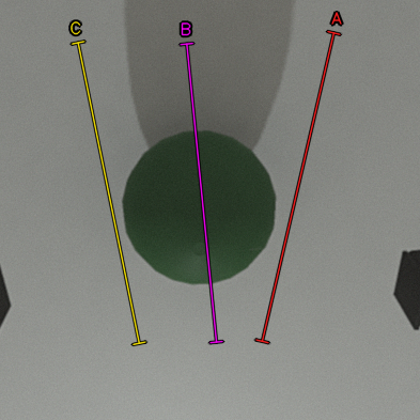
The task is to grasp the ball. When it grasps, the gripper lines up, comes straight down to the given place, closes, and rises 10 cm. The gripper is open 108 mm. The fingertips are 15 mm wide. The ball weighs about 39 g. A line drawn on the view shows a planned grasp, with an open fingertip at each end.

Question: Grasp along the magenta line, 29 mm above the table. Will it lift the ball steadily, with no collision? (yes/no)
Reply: yes
